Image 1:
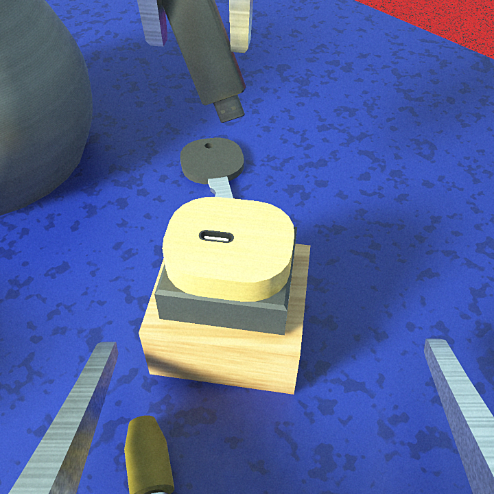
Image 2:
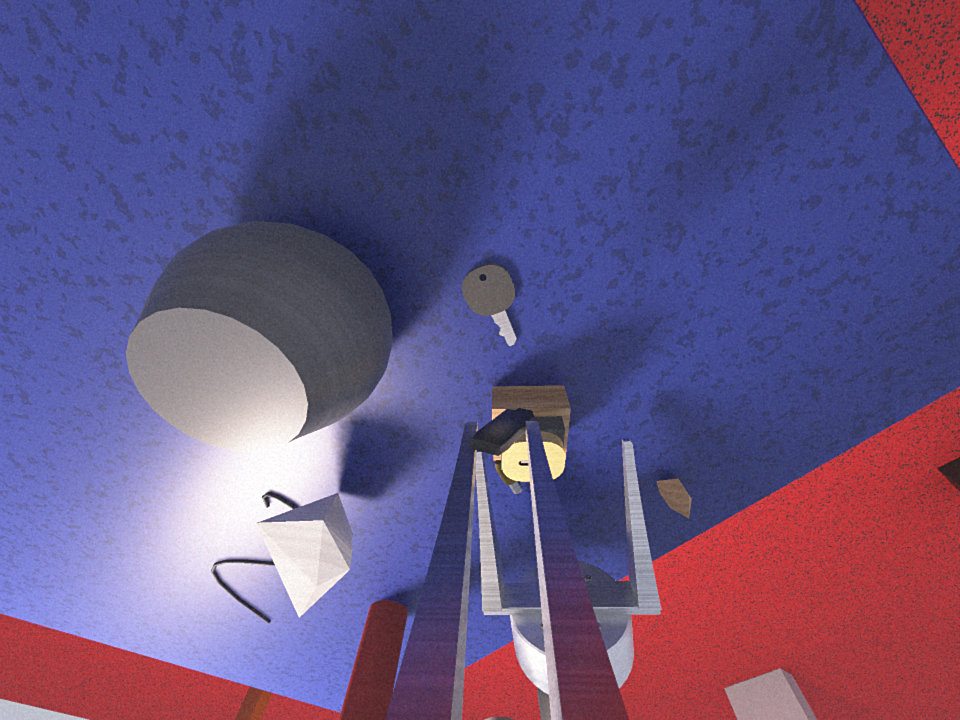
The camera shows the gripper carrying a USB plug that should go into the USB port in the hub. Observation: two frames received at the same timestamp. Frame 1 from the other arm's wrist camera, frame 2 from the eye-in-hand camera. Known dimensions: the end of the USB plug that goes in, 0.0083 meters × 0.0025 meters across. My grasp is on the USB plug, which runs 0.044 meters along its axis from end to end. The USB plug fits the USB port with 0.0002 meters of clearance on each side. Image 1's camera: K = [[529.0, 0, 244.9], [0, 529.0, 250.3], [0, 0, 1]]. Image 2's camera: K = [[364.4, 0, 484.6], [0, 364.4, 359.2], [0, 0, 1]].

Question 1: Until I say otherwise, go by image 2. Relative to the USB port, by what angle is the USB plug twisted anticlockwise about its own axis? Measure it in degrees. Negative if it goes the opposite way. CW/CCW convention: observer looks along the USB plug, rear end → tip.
0
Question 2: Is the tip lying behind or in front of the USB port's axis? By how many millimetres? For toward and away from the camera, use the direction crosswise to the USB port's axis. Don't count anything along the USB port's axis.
in front, 42.8 mm
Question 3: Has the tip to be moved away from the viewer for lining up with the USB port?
yes
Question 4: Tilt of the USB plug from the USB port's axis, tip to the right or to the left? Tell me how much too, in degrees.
right, 22°
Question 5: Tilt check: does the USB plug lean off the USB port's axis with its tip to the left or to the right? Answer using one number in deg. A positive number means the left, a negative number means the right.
-22
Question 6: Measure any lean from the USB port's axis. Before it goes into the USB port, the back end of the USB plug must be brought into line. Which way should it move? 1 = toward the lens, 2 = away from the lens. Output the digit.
2
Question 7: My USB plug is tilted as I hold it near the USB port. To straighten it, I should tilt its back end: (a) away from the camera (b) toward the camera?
a
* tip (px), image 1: (233, 118)
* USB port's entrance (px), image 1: (216, 236)
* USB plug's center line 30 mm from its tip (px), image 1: (195, 21)
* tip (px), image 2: (525, 411)
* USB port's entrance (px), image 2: (526, 463)
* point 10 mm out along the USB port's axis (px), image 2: (528, 477)
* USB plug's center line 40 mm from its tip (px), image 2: (489, 442)
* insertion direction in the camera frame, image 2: [0.03, -0.50, 0.87]
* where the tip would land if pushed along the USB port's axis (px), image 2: (524, 401)
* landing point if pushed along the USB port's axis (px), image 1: (233, 140)
